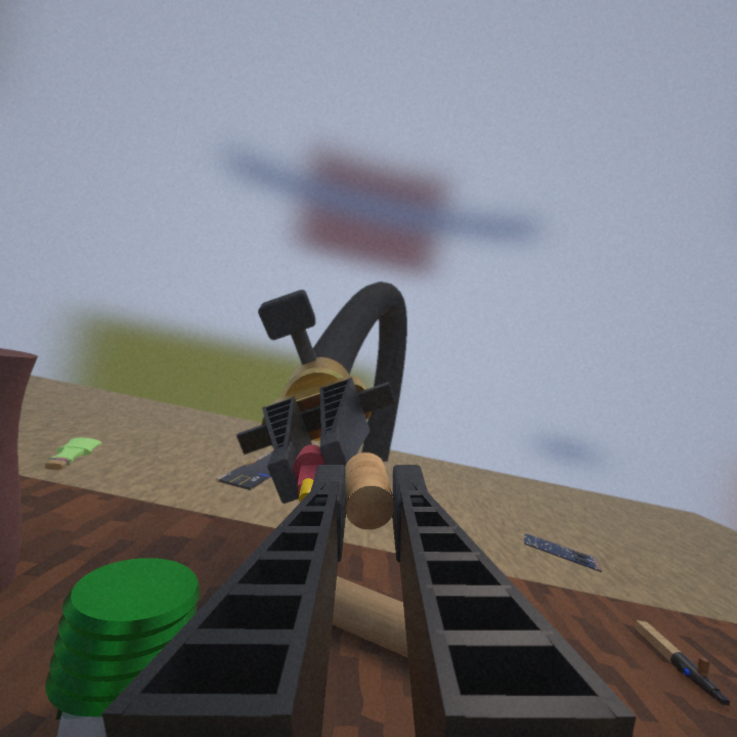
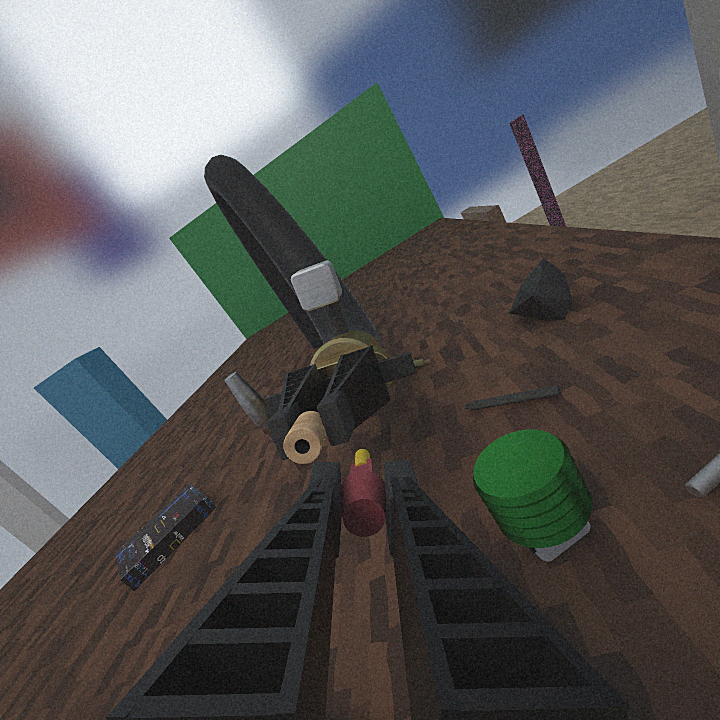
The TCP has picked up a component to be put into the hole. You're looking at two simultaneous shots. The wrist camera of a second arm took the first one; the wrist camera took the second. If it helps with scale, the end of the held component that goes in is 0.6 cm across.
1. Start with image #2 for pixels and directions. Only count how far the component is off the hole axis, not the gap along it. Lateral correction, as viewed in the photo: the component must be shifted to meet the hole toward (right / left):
Left

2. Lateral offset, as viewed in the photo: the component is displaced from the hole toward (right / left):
Right

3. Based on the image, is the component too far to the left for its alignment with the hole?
No

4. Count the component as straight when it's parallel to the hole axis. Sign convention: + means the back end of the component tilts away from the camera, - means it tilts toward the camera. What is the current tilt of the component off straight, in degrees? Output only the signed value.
+2

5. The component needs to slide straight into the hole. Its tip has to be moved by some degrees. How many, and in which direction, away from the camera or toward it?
2 degrees, away from the camera.

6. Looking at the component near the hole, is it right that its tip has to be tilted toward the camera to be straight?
No

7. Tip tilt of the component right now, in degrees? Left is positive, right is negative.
+3°

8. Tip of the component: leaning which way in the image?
Left
